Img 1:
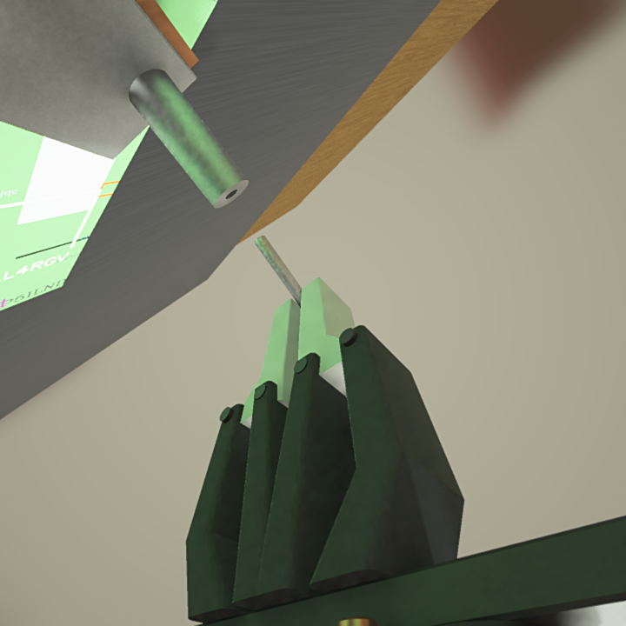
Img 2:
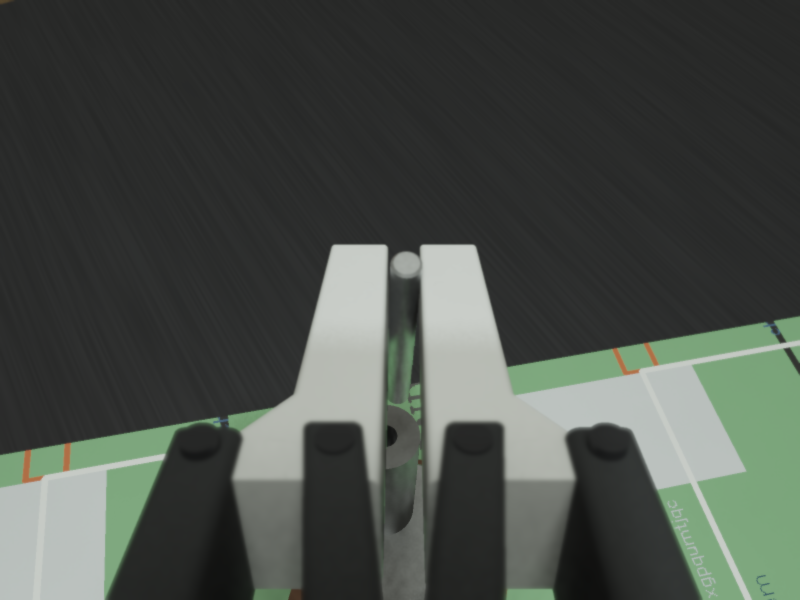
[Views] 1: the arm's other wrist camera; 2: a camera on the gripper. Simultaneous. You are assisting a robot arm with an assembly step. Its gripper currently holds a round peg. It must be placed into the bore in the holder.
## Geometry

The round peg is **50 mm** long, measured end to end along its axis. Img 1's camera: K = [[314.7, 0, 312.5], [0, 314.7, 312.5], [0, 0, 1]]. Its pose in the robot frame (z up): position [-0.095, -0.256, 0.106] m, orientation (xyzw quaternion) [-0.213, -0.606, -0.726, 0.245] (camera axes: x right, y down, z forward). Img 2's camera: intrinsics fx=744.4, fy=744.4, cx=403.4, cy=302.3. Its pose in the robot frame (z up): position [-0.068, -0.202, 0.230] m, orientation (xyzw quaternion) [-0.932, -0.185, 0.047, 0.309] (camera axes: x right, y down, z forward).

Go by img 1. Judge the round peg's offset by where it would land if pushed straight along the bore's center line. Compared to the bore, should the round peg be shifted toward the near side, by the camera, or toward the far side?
Toward the near side, 1.4 mm.
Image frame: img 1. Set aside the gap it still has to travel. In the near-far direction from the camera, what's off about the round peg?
It's too far from the camera.
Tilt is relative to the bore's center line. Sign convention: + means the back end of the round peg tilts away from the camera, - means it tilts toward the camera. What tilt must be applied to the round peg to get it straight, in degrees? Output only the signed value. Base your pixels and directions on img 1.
+5.4
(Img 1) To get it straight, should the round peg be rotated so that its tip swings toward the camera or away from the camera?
Toward the camera
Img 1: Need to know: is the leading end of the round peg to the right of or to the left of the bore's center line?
left
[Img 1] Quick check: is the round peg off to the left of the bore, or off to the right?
It's off to the left.
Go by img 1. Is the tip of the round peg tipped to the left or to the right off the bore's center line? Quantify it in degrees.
2.7° right
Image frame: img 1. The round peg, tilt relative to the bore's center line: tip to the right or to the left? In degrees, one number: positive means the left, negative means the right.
-2.7
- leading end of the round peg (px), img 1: (259, 238)
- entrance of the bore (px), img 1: (231, 194)
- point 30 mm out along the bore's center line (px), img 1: (281, 259)
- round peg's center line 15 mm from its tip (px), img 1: (281, 270)
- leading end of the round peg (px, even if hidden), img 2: (397, 394)
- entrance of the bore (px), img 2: (385, 435)
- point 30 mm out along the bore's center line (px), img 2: (386, 367)
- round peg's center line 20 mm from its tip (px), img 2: (400, 351)
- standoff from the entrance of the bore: 18.5 mm
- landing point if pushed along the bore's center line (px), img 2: (395, 433)
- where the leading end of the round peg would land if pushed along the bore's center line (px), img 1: (227, 198)
